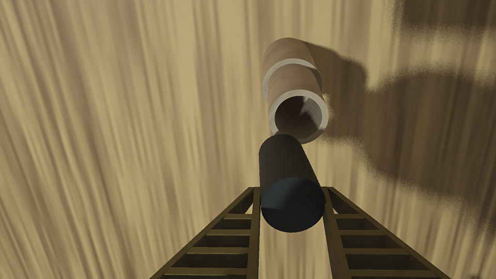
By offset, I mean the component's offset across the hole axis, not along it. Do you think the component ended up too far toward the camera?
No
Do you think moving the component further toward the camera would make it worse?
No
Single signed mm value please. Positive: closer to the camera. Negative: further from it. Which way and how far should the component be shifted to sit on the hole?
7.7
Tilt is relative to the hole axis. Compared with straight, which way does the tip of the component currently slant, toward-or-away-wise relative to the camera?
Away from the camera
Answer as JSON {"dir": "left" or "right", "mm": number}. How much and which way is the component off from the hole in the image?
{"dir": "left", "mm": 6.9}
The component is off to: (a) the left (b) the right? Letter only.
a
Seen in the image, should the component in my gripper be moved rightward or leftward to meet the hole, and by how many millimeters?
Rightward, 6.9 mm
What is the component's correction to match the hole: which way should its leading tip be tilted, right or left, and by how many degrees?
Right, 4 degrees
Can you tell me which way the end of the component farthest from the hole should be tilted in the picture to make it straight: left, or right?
Left
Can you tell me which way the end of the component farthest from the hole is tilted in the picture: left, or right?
Right
